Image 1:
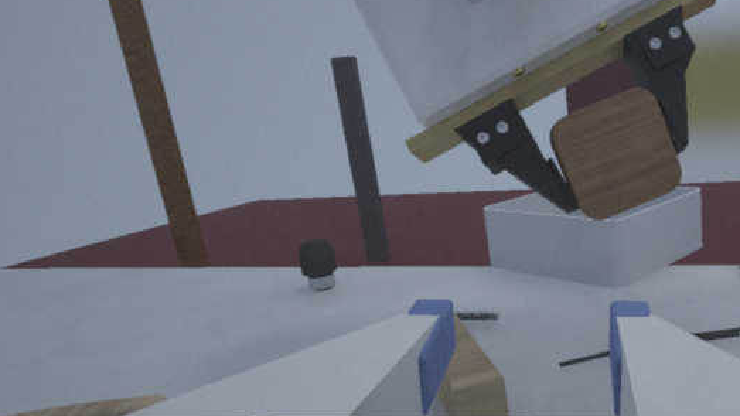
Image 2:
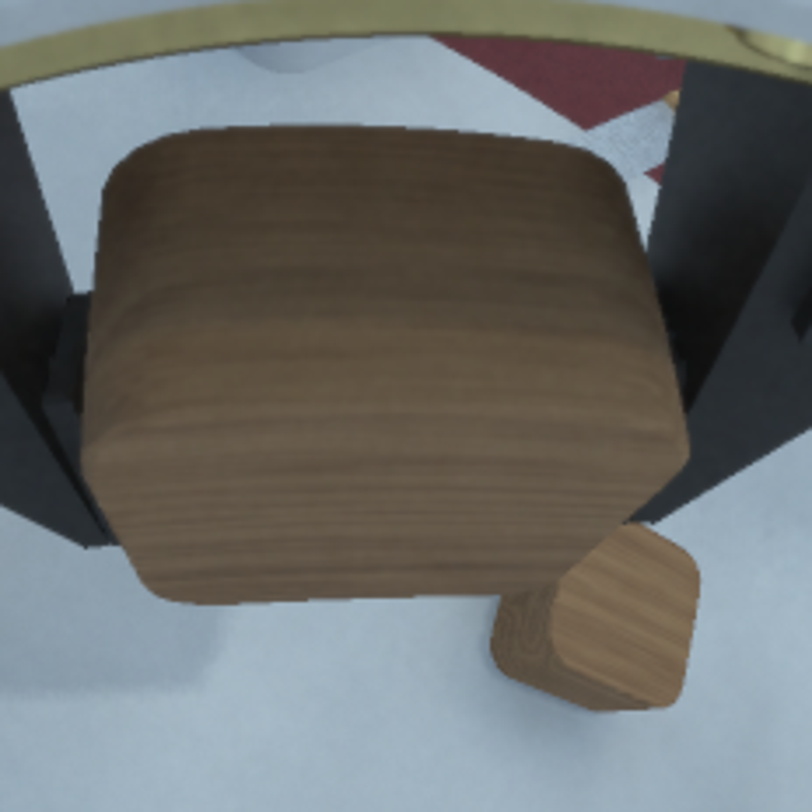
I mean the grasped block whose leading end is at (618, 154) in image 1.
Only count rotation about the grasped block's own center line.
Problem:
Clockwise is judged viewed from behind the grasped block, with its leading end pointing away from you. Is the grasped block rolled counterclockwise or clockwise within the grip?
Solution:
counterclockwise

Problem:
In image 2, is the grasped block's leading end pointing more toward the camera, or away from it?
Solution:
toward

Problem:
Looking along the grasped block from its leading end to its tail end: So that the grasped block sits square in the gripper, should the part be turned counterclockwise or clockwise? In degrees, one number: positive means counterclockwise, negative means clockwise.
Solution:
6

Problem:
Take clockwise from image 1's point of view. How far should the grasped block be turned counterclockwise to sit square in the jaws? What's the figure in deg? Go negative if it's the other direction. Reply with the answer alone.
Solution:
6
